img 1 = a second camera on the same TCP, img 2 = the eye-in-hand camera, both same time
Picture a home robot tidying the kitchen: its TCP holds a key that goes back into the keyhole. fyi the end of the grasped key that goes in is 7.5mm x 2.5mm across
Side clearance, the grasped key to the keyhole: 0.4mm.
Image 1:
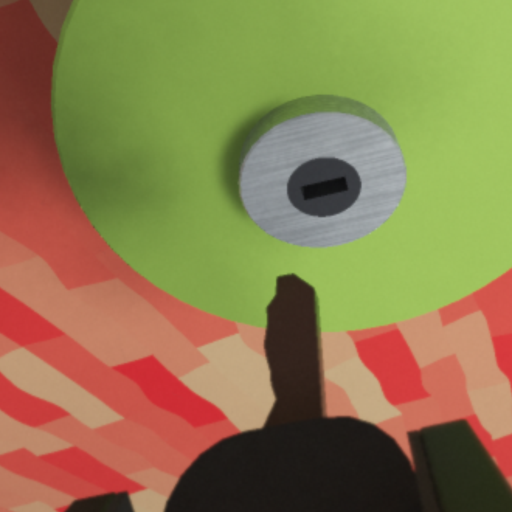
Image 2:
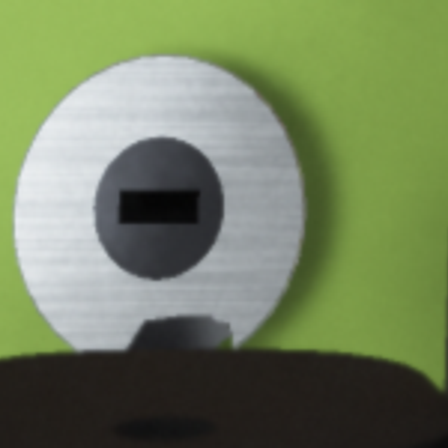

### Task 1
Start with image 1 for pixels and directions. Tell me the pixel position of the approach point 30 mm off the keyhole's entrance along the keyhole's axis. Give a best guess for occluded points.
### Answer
[344, 323]
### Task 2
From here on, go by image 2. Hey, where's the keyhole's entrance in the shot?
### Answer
[158, 206]
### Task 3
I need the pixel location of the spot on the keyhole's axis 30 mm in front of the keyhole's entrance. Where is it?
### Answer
[115, 233]
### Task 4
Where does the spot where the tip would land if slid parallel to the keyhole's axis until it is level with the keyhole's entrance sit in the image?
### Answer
[215, 283]
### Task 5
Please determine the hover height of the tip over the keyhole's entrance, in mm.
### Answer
27 mm
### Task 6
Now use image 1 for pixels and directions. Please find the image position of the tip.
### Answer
[287, 280]
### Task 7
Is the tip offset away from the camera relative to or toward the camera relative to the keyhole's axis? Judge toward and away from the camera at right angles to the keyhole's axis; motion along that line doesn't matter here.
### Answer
toward
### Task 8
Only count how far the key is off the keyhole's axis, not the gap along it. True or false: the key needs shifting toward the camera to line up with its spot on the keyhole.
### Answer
False
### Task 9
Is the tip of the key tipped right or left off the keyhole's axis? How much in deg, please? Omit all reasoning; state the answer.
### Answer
right, 1.7°
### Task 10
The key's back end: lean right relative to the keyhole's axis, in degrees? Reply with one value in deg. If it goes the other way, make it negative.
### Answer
-1.7
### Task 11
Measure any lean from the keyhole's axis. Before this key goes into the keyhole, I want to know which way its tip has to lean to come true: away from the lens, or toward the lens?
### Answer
Away from the lens
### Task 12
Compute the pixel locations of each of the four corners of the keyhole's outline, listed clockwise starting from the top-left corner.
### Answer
[299, 186], [345, 176], [348, 190], [304, 200]
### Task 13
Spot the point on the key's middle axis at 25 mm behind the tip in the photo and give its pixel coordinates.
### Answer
[291, 484]
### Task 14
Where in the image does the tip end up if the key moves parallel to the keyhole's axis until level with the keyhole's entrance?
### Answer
[281, 164]
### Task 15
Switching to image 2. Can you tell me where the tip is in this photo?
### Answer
[196, 333]
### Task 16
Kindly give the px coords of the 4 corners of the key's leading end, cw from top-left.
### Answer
[182, 314], [212, 314], [211, 352], [181, 352]
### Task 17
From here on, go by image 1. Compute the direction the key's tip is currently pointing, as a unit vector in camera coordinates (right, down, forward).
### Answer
[-0.09, -0.69, 0.72]
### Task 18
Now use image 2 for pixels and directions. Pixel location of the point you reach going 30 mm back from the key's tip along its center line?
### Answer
[175, 426]
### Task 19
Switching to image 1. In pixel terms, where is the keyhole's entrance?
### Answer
[324, 188]
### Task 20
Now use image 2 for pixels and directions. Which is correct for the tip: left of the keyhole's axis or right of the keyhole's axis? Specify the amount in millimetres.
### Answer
right, 6 mm
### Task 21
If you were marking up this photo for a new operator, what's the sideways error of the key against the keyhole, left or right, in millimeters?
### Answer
Right, 6 mm
